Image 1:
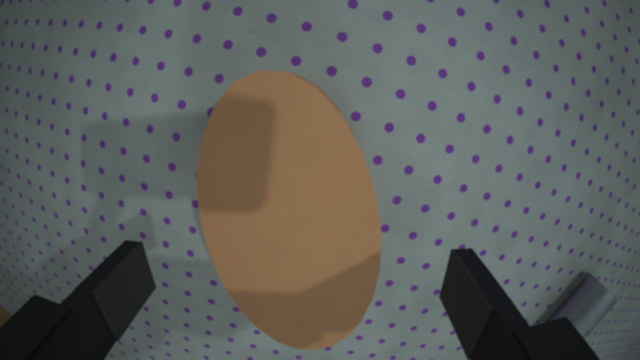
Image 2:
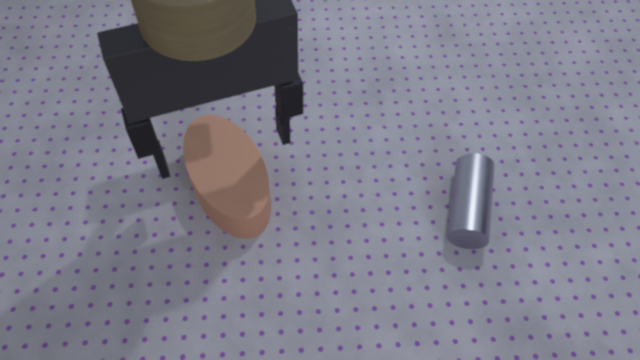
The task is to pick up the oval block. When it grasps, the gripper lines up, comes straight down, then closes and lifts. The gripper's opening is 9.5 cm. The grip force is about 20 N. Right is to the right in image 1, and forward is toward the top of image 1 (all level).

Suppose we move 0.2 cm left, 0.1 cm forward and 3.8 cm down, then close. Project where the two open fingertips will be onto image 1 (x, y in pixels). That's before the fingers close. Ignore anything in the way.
[188, 215] and [410, 218]

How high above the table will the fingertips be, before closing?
1.6 cm

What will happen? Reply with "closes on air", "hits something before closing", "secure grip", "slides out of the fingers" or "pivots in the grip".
secure grip
